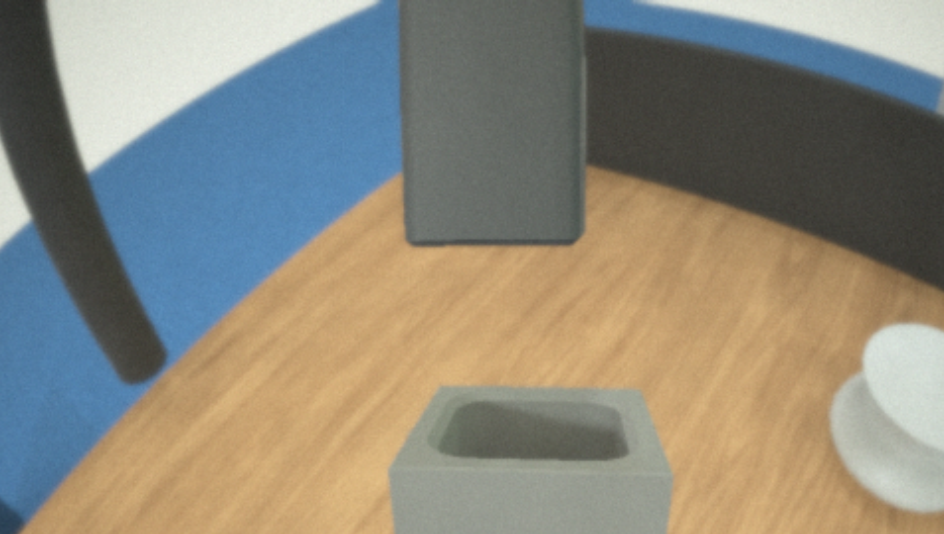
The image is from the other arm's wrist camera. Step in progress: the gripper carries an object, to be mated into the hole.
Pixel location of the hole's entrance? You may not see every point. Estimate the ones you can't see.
[535, 420]
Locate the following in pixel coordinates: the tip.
[502, 240]
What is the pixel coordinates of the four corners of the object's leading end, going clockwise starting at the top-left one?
[407, 247], [448, 236], [580, 236], [571, 246]
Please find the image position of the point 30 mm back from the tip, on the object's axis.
[498, 18]
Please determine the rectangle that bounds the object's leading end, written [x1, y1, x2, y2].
[407, 236, 580, 247]
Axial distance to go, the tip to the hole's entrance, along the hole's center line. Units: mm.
27.3 mm
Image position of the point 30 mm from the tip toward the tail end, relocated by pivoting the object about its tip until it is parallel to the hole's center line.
[498, 19]
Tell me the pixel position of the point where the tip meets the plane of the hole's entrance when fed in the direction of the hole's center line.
[504, 435]
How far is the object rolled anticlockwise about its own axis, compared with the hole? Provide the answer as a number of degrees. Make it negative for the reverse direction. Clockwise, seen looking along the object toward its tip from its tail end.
-5
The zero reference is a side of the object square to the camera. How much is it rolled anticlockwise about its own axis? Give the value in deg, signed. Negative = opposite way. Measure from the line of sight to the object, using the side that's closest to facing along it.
-10
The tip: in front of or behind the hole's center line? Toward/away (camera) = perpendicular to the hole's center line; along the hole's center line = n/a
In front
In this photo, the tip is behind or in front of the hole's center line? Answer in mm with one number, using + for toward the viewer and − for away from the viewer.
6.1
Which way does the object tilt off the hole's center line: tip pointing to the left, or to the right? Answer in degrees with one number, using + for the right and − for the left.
0
